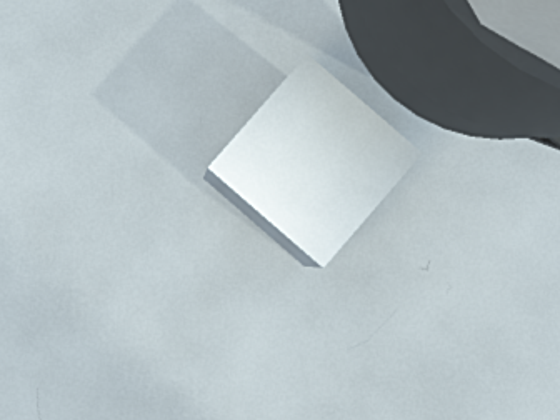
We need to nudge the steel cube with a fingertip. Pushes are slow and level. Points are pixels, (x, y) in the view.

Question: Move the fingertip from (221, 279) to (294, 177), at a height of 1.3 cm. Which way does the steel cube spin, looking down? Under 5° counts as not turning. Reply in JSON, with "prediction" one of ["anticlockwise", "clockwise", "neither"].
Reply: {"prediction": "neither"}
